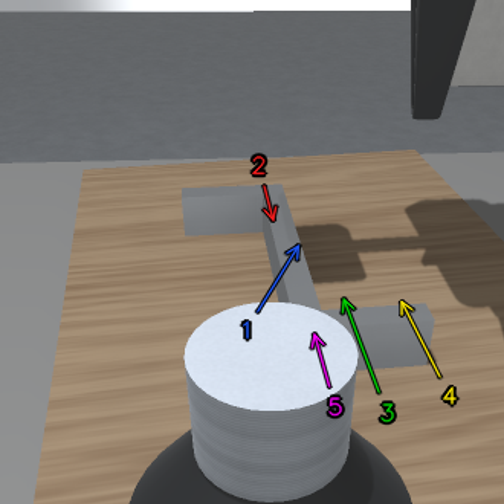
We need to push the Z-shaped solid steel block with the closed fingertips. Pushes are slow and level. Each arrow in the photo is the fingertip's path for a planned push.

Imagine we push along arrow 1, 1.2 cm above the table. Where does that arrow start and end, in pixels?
From (257, 311) to (298, 246)

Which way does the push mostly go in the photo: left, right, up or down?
up

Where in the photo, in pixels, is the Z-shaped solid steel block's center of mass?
(287, 264)

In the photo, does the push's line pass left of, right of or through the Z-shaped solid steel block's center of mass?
Through it

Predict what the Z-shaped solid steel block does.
It slides along with almost no turn.
